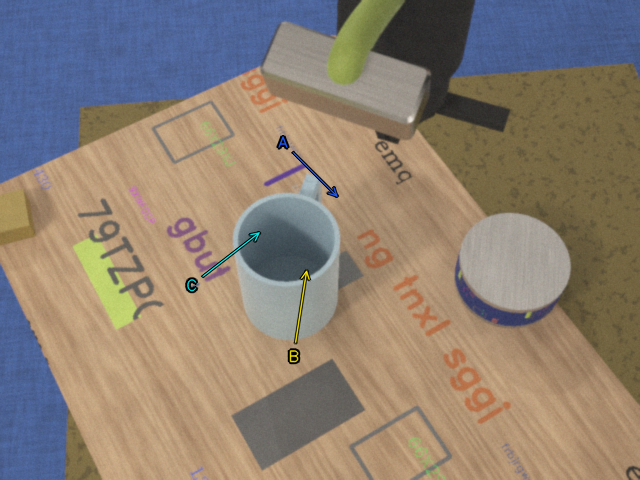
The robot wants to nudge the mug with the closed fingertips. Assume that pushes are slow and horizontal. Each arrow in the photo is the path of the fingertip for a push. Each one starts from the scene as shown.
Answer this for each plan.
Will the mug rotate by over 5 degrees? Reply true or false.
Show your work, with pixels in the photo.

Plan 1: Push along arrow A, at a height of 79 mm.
Center of mass: (291, 265)
Path: (293, 152) to (336, 195)
Looking along the push, its line passes 52 mm left of the center of mass.
Pushing on the left turns it clockwise.
Answer: true

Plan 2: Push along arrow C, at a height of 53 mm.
Center of mass: (291, 265)
Path: (202, 276) to (258, 232)
Looking along the push, its line passes 33 mm left of the center of mass.
Pushing on the left turns it clockwise.
Answer: true
